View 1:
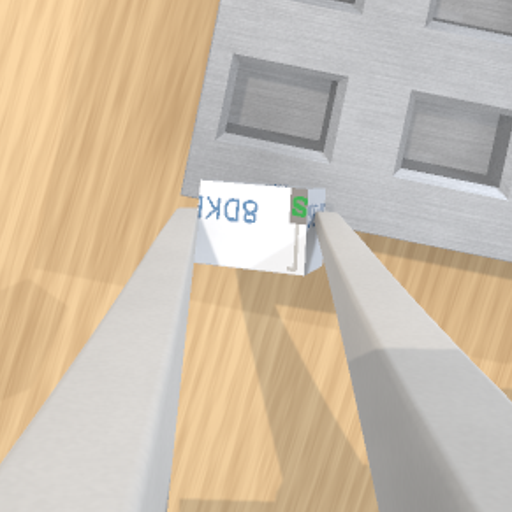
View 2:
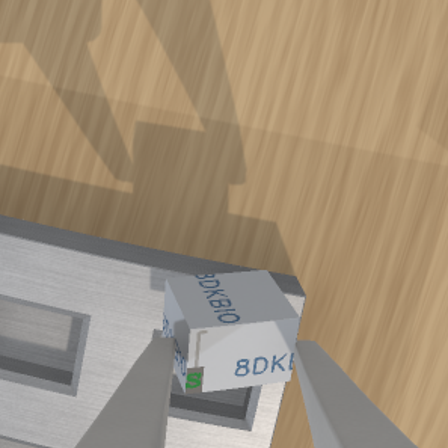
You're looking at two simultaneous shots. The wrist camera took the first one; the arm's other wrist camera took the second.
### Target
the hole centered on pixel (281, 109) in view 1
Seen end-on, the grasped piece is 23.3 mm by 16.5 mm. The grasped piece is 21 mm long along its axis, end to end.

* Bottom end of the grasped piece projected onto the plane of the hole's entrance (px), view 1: [271, 201]
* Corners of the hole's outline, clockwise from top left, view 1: [239, 62], [339, 83], [324, 154], [224, 134]
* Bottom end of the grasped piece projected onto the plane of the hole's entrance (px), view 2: [213, 292]

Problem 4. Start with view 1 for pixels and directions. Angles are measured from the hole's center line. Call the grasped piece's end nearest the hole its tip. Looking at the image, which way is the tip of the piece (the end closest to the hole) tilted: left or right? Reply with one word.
right

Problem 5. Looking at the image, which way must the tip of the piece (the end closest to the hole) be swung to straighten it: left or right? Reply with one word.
left
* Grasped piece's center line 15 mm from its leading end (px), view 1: [257, 224]
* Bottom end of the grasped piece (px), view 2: [214, 305]

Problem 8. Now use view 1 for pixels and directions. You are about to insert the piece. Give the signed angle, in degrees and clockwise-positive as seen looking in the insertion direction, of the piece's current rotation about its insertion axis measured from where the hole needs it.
-9.9°

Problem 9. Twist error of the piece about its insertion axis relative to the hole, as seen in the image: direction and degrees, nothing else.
counterclockwise 9.9°

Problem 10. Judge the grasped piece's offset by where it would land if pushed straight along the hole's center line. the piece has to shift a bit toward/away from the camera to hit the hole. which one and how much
toward, 22.3 mm

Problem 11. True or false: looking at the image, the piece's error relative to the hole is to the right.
False

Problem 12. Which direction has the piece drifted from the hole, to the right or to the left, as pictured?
It has drifted to the left.
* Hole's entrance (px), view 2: [203, 381]

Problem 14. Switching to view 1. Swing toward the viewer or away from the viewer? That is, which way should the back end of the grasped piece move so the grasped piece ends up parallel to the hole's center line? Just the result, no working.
Away
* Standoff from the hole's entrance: 12.8 mm
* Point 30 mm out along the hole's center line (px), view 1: [289, 144]
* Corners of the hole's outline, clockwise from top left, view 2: [160, 337], [260, 356], [245, 423], [146, 404]
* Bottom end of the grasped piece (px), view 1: [273, 221]
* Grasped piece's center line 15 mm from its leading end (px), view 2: [234, 341]
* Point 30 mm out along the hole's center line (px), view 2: [202, 427]
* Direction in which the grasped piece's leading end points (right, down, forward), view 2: [-0.28, -0.28, 0.92]
